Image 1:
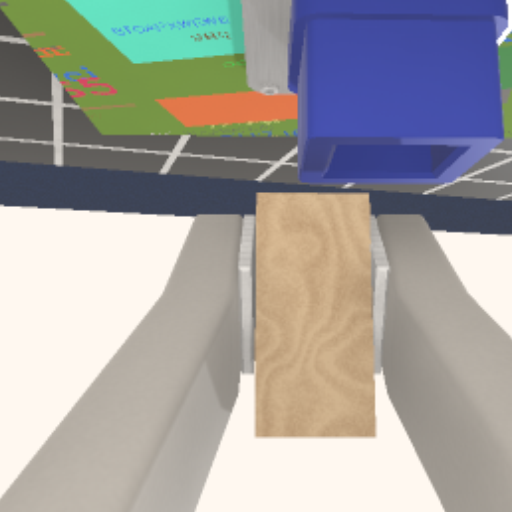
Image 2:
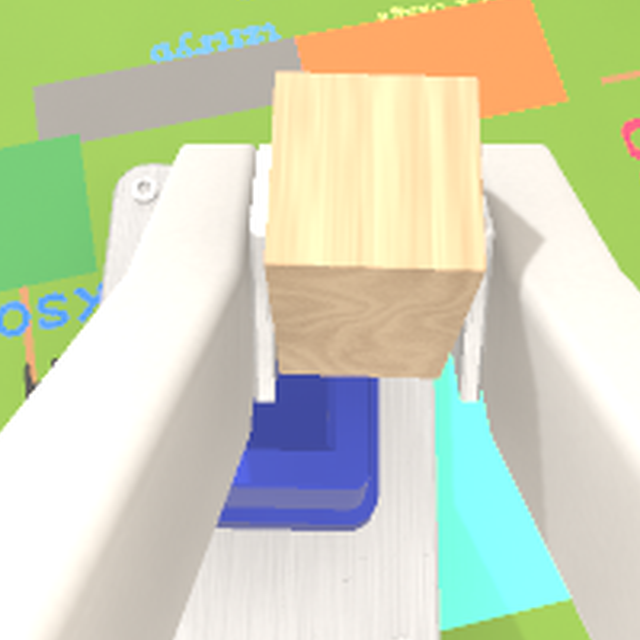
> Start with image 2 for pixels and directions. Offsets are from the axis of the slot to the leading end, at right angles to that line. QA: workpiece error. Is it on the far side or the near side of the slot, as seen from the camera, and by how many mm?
Far side, 5.1 mm
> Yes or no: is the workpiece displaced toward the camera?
No
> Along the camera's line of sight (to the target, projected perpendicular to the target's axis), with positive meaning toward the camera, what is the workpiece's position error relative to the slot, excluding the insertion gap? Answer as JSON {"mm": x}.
{"mm": -5.1}
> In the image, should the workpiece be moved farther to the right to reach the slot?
No
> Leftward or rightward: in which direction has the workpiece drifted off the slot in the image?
Rightward
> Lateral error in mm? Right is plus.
14.9 mm
